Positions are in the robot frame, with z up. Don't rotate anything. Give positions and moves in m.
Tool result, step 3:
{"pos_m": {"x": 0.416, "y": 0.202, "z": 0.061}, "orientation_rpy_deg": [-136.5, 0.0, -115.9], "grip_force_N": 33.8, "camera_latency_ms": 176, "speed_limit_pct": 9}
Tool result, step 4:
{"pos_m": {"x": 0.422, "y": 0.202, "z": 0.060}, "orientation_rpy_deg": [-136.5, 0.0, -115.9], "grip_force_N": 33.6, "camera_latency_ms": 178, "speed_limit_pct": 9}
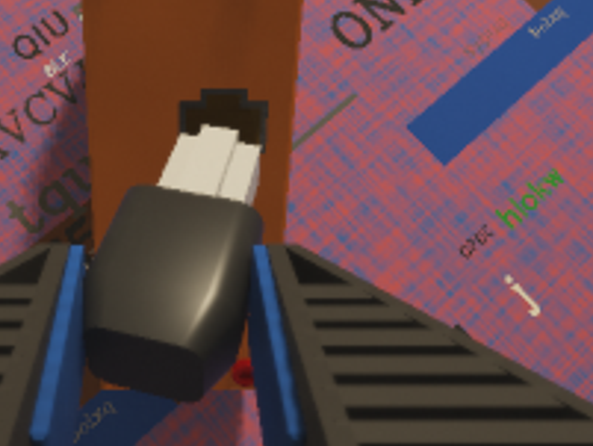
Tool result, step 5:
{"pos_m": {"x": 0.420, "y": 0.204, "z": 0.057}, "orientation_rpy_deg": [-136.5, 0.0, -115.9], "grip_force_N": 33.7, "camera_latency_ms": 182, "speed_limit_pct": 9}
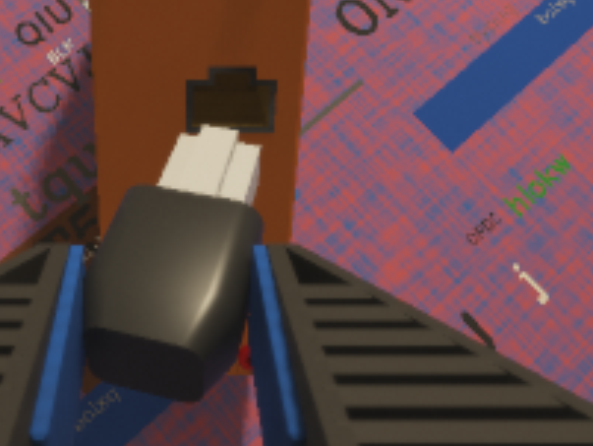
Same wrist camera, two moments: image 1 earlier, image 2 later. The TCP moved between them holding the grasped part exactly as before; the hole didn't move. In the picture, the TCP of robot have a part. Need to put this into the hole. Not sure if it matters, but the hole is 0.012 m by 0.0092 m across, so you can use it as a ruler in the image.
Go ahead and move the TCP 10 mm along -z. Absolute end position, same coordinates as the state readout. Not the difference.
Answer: {"x": 0.420, "y": 0.204, "z": 0.047}

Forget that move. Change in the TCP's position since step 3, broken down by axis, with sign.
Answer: {"x": 0.004, "y": 0.002, "z": -0.004}
